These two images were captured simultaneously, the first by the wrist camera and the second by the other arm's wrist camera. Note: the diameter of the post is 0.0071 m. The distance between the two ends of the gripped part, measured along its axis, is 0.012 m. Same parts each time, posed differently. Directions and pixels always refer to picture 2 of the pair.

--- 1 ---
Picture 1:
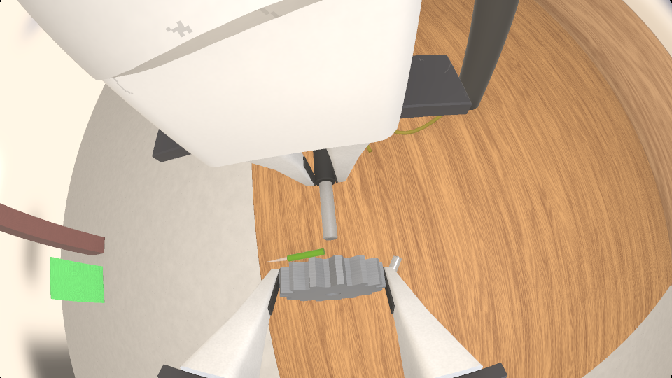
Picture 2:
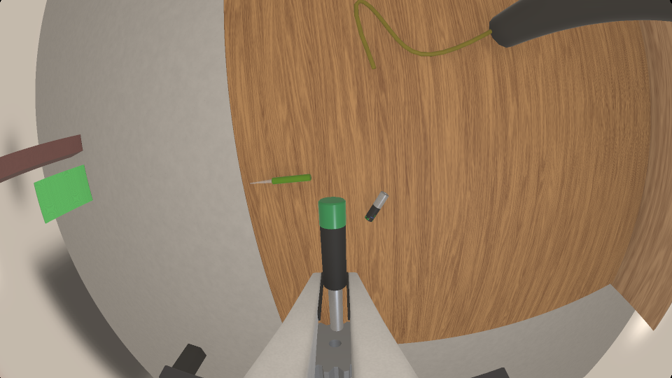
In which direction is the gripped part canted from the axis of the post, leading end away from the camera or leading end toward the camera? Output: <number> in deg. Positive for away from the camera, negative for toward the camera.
+9

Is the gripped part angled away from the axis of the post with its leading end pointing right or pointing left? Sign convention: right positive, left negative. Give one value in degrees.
0

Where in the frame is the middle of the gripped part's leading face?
(335, 343)

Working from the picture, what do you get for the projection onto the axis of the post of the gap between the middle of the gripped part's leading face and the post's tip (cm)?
1.57 cm

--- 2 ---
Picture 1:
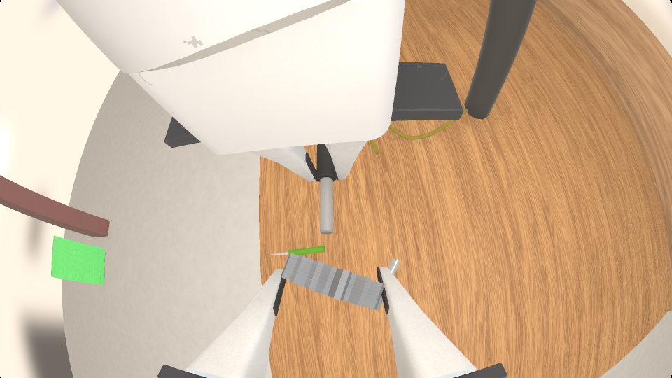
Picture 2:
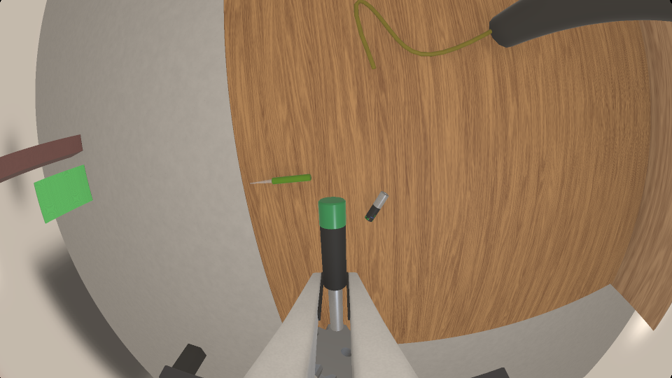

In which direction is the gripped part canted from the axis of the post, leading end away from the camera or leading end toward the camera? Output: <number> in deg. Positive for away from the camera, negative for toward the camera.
+1

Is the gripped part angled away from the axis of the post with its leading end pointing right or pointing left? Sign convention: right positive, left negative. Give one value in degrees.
+20

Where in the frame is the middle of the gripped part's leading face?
(346, 352)

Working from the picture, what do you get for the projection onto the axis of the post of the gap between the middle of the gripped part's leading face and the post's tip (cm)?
2.05 cm

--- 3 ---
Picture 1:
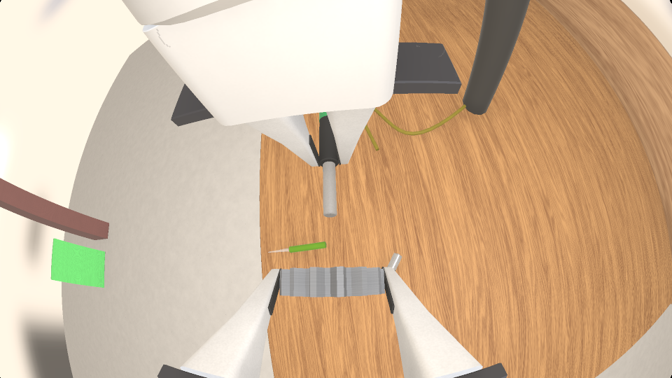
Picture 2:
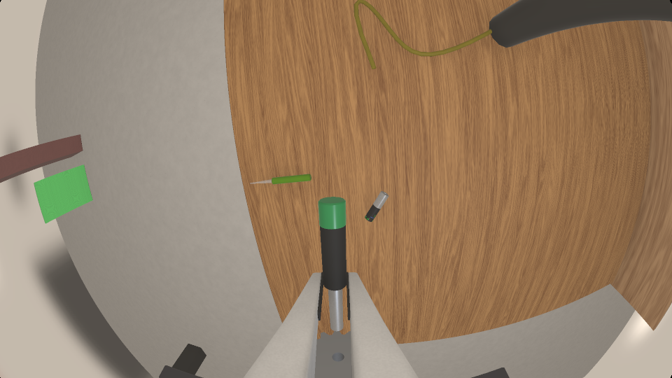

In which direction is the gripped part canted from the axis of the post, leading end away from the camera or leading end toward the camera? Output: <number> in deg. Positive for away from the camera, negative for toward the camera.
0

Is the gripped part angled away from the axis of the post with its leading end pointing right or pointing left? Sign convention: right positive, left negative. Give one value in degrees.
+1

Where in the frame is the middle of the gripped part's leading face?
(338, 356)

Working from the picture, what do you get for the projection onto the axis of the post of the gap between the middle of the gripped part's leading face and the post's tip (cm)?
2.91 cm
